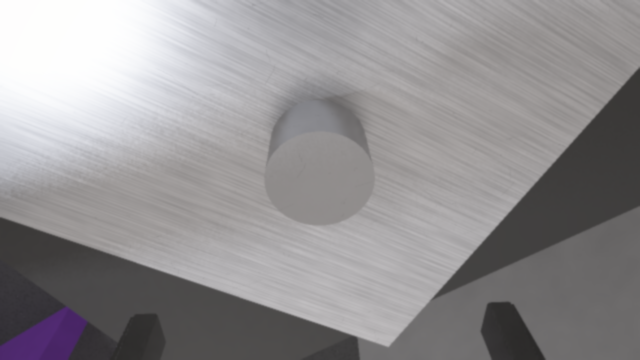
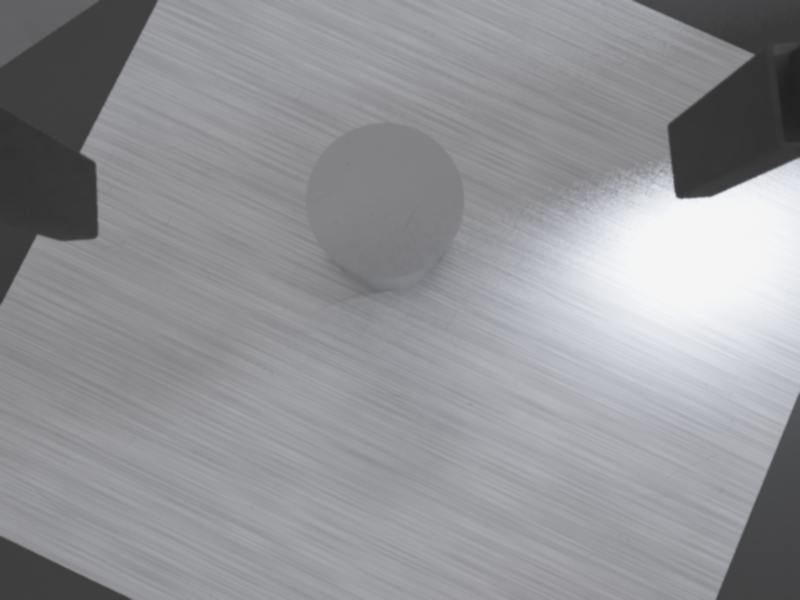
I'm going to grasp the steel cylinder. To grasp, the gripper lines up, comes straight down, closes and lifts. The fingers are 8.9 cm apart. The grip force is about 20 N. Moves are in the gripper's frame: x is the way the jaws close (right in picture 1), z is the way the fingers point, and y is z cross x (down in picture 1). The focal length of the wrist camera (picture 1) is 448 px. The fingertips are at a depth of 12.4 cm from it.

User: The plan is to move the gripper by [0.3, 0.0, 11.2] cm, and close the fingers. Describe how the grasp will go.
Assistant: The fingers miss it, and close on air.

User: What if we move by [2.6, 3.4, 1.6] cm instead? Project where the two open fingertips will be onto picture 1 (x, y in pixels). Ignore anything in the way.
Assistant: [269, 356] and [525, 347]

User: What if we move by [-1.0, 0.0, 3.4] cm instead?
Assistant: [159, 249] and [420, 240]
